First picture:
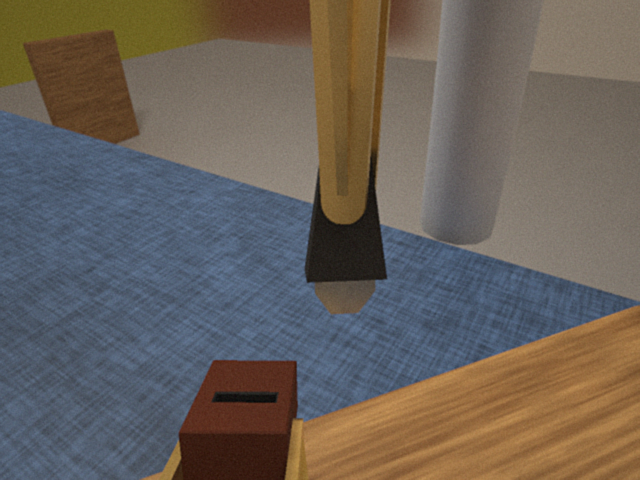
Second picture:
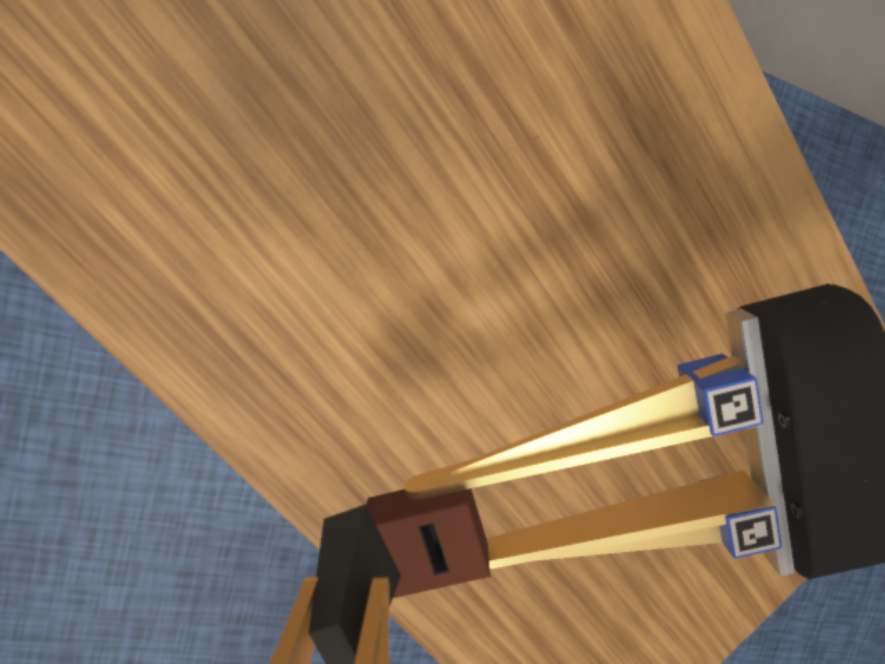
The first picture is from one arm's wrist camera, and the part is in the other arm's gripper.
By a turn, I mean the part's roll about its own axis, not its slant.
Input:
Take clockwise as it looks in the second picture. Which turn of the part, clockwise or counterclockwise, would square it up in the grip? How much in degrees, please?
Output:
Clockwise, 21°
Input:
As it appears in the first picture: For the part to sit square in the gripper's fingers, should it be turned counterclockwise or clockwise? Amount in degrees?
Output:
Clockwise, 21°
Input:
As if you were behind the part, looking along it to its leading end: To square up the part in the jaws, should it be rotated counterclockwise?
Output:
No
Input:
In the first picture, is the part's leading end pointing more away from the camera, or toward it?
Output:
Away
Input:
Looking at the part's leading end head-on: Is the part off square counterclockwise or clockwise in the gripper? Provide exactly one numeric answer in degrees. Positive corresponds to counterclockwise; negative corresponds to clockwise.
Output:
-21
